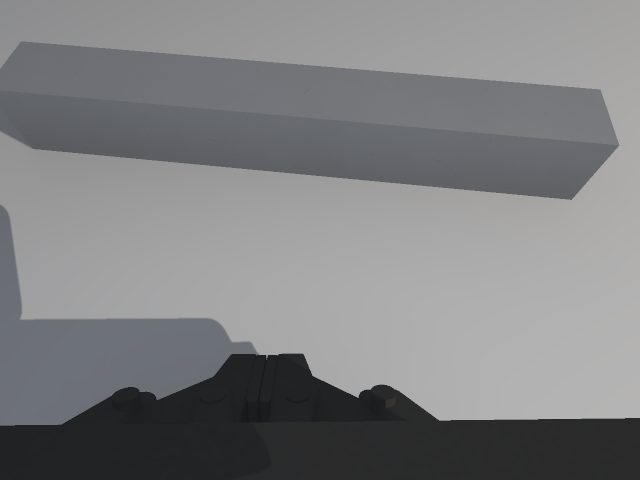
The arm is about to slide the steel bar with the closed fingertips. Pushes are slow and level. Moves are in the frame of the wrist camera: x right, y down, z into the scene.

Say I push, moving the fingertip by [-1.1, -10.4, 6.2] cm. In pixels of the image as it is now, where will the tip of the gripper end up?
[257, 39]

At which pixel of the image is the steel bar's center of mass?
[298, 121]

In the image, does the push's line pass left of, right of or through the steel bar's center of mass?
Left of it

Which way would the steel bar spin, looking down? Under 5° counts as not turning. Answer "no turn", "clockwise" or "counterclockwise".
clockwise

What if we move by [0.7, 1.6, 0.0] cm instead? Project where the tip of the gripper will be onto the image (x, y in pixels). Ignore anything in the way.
[300, 447]
